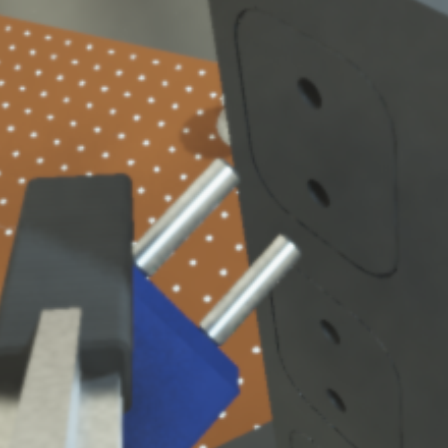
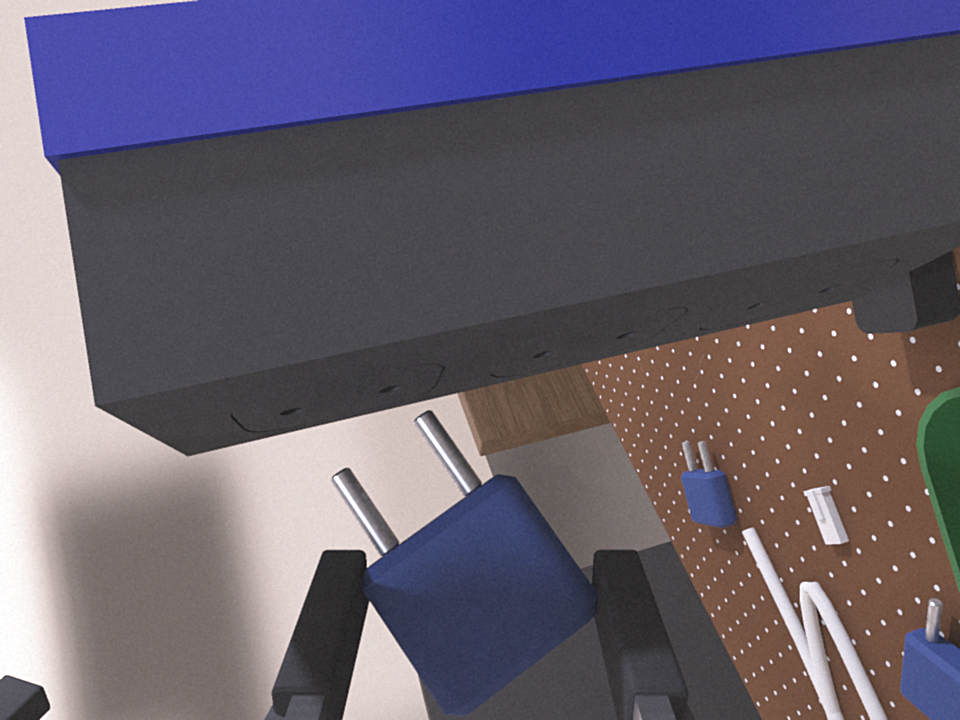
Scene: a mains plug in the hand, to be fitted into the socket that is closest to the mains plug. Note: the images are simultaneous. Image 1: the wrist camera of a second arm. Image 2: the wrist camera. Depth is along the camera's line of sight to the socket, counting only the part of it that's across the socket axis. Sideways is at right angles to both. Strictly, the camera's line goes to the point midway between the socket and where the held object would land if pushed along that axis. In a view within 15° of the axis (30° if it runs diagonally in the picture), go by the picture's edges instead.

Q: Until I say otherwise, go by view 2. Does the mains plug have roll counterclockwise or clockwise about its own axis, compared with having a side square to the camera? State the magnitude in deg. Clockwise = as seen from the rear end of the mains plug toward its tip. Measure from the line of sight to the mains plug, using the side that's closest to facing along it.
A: 3° counterclockwise

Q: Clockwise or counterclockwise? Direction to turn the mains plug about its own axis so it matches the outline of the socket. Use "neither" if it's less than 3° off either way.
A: Clockwise

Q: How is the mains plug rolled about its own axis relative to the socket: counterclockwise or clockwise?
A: Counterclockwise

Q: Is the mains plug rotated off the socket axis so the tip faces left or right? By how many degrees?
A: 21° left

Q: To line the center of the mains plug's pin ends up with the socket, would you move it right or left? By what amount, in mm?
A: 5.1 mm left

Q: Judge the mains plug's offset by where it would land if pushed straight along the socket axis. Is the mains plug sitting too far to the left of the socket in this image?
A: No

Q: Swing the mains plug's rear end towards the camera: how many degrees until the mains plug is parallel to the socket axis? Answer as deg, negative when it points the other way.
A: 2

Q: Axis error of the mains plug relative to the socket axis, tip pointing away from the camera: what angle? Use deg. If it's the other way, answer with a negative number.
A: -2
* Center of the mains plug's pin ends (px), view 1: (263, 206)
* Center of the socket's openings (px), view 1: (314, 145)
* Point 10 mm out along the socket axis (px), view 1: (260, 182)
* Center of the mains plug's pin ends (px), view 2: (380, 443)
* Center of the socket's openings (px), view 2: (342, 400)
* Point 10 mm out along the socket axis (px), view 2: (354, 450)
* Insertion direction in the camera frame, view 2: [-0.26, -0.94, 0.21]
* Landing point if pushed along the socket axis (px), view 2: (368, 394)
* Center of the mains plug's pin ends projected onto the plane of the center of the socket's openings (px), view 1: (314, 170)
